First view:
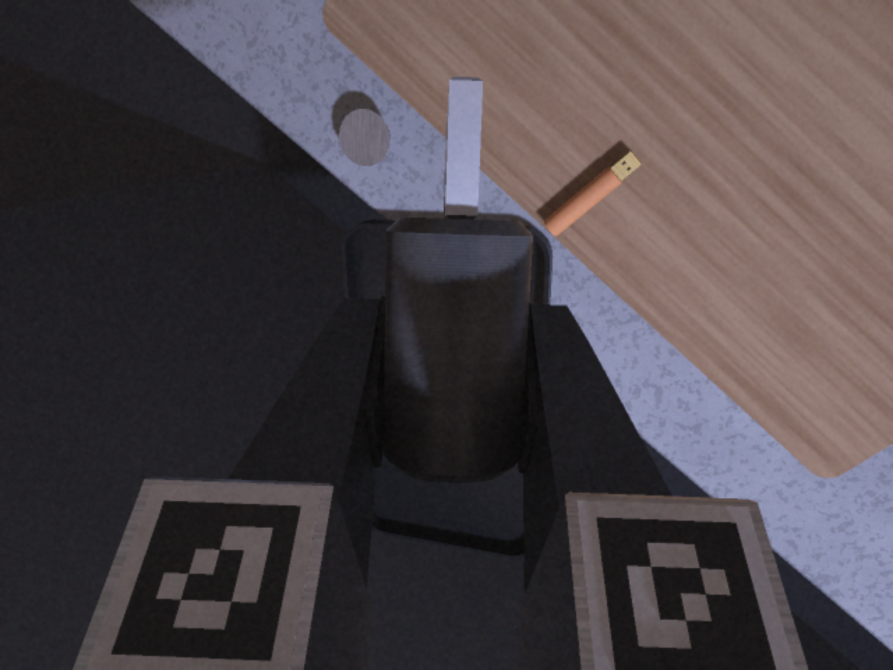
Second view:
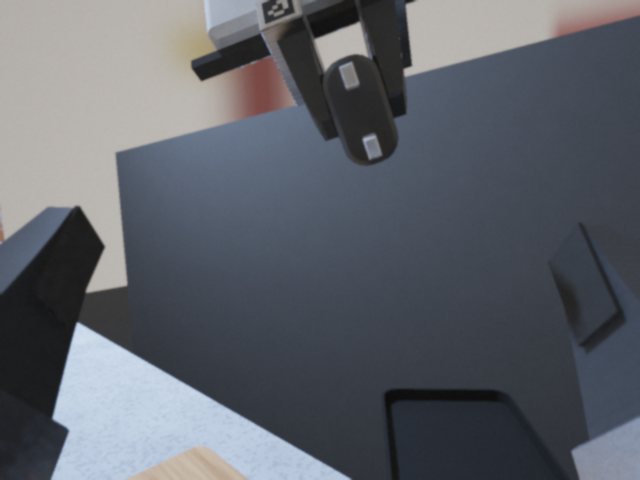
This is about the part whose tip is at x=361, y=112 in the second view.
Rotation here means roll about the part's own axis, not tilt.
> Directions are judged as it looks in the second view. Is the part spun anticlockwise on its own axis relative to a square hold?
Yes
